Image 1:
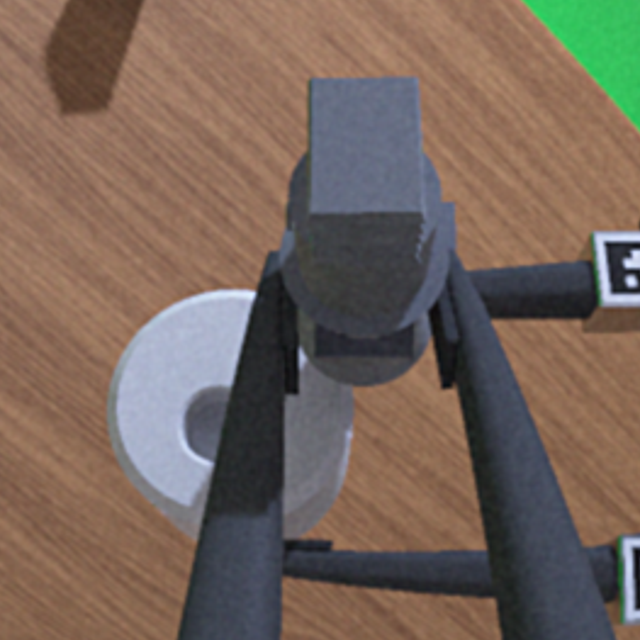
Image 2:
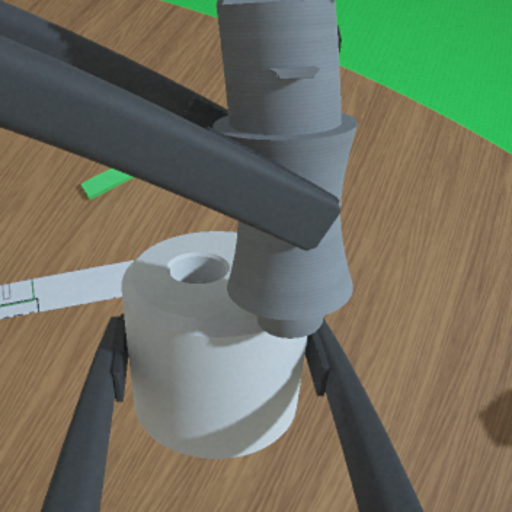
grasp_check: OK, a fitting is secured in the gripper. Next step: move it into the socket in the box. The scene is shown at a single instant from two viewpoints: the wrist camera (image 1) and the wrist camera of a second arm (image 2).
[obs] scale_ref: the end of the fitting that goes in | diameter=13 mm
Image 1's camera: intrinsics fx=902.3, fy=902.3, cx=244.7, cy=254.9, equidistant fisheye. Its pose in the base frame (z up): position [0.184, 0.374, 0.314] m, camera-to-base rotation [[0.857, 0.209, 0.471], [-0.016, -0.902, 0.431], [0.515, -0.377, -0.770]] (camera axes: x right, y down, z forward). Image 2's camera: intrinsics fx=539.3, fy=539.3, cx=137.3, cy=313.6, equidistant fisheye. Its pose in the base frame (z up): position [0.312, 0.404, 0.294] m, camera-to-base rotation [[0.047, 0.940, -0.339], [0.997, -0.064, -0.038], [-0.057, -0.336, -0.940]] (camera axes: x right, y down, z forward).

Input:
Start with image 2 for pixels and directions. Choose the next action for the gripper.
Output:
Tilt the fitting's rear end 4 degrees right, pivoting on its leading end. Shift the fitting 19.8 mm left and 23.1 mm away from the camera. Then guide it straight in.
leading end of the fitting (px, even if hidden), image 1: (363, 332)
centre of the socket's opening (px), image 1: (218, 425)
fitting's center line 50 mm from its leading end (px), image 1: (364, 221)
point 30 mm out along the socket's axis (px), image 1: (196, 372)
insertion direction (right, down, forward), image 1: [0.08, 0.43, 0.90]
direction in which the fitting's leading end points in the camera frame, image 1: [0.12, 0.36, 0.93]
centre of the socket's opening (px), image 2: (198, 267)
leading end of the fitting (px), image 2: (289, 319)
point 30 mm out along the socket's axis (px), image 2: (194, 142)
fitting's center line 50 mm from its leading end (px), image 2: (280, 50)
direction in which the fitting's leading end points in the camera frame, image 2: [0.15, 0.84, 0.53]
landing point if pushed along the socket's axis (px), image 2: (288, 329)
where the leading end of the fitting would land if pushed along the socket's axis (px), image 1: (362, 336)
